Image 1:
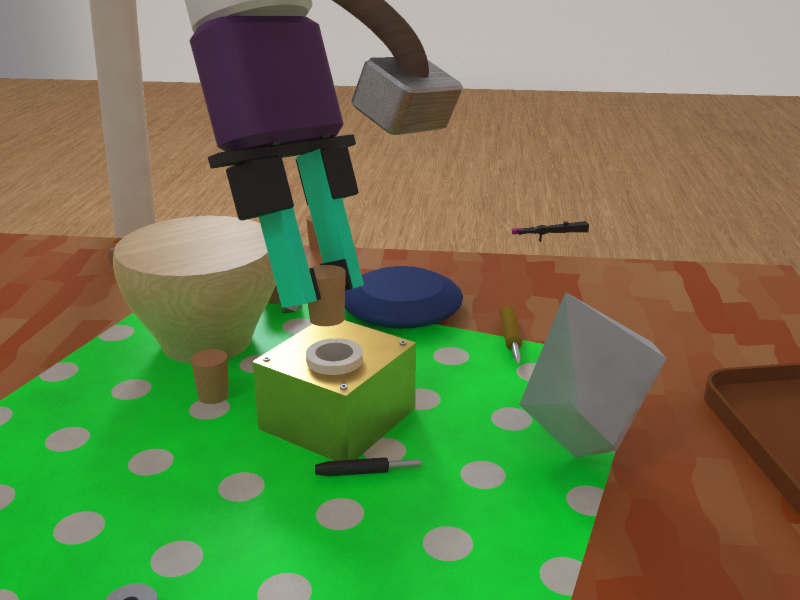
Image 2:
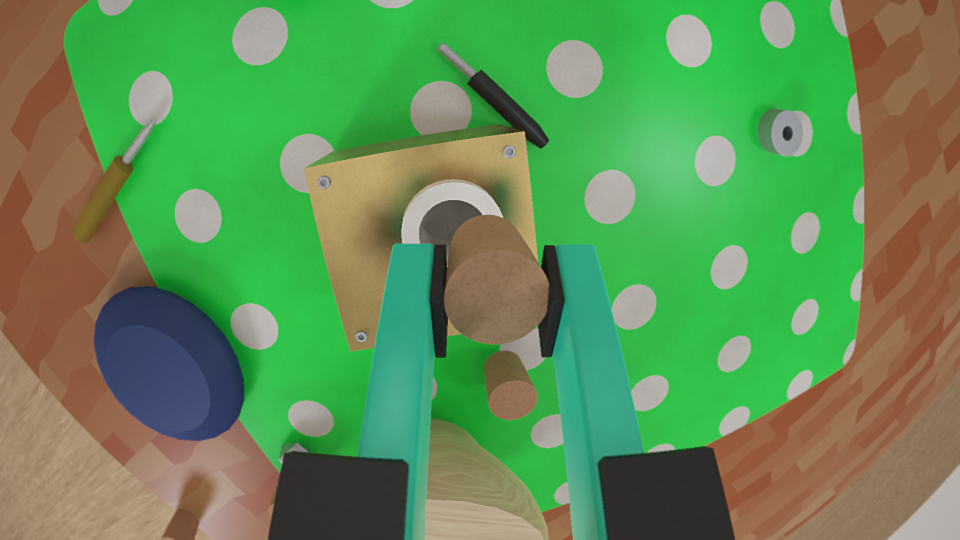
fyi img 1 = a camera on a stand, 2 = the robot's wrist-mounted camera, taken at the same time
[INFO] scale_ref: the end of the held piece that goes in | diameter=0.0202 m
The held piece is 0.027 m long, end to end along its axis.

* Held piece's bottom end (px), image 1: [327, 319]
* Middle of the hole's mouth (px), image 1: [334, 351]
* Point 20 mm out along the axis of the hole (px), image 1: [333, 319]
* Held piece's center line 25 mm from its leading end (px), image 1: [325, 275]
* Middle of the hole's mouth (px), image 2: [453, 233]
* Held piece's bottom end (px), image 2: [486, 249]
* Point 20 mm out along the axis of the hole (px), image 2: [458, 255]
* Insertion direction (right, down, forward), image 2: [-0.12, -0.35, 0.93]
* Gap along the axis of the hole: 23.7 mm
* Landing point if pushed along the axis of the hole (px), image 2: [476, 224]
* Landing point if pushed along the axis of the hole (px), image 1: [328, 358]
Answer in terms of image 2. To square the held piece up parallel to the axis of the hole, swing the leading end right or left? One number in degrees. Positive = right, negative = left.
-3.7
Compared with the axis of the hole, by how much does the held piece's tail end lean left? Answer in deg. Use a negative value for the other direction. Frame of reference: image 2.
3.7
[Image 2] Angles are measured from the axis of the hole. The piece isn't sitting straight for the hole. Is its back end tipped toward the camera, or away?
Away
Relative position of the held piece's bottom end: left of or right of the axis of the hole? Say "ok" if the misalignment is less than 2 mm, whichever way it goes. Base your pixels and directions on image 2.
Right
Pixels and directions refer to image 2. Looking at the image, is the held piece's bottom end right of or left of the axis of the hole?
Right
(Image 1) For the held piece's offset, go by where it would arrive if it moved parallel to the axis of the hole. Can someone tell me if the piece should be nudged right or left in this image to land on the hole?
It should be nudged right.
